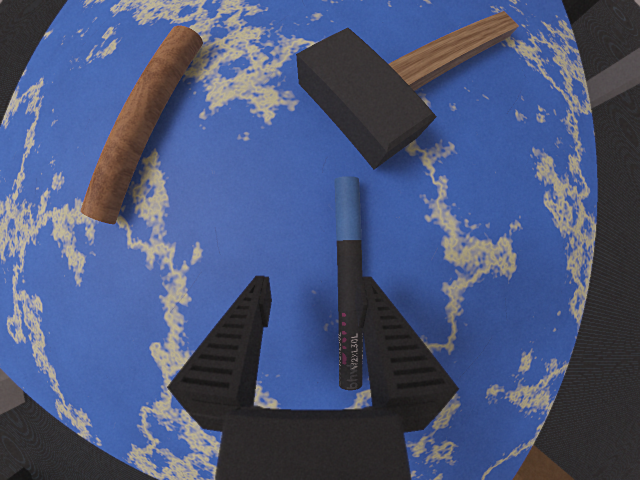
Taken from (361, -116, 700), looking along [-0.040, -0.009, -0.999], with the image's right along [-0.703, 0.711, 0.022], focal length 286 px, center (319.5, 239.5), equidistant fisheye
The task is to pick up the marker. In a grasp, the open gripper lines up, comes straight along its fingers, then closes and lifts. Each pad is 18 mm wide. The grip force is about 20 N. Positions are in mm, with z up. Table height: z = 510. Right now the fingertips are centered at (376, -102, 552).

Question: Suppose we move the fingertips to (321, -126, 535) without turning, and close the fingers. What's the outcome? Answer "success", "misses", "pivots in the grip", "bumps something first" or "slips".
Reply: misses
